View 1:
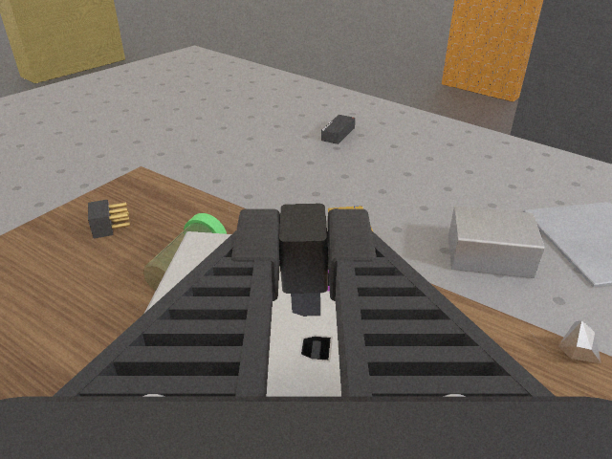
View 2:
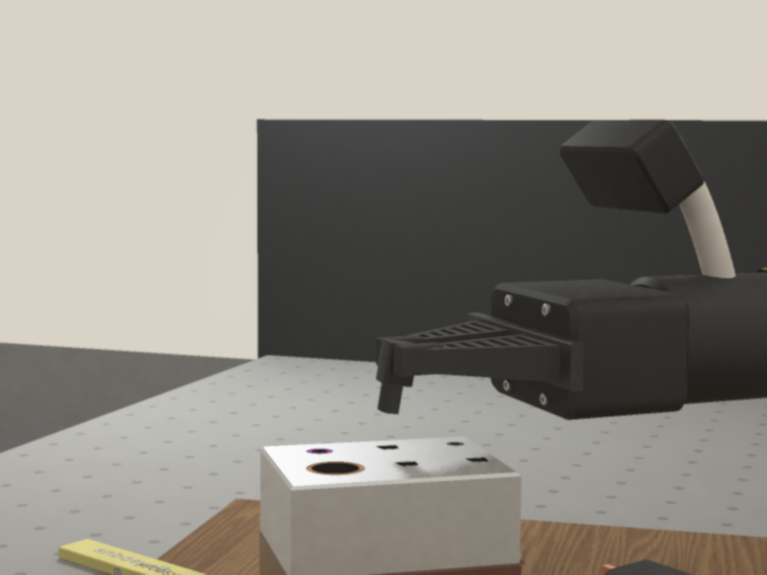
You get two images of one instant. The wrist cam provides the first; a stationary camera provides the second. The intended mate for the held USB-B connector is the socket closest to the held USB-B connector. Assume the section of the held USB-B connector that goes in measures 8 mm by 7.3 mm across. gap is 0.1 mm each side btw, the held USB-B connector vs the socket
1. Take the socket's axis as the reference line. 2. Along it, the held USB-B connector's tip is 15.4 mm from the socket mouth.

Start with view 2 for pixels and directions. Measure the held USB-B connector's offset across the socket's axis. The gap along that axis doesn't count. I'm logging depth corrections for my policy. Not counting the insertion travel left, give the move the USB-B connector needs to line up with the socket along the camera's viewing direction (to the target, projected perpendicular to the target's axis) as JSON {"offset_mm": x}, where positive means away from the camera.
{"offset_mm": 2.8}
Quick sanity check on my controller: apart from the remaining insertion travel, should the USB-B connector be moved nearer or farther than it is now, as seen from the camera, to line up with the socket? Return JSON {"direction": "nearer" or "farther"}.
{"direction": "farther"}
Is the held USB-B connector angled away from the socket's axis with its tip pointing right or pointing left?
left
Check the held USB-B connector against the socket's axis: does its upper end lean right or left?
right
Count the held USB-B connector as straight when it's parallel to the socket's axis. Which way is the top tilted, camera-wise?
Away from the camera.
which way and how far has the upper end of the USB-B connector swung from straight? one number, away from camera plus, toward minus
+2°
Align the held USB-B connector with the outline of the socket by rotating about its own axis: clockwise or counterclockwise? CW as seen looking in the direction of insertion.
clockwise
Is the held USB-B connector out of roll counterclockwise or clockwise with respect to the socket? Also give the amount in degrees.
counterclockwise, 7 degrees
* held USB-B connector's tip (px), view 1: (306, 304)
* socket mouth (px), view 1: (315, 347)
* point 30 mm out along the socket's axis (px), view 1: (317, 262)
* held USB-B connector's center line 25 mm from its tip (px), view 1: (303, 235)
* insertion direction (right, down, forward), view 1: [0.00, 0.82, 0.57]
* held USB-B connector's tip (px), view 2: (389, 412)
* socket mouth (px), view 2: (388, 447)
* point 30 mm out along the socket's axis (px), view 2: (388, 376)
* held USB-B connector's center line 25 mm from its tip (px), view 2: (399, 352)
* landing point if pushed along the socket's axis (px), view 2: (388, 449)
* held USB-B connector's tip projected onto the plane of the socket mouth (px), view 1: (306, 345)
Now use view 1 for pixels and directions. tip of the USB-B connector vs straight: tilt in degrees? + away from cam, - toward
+9°
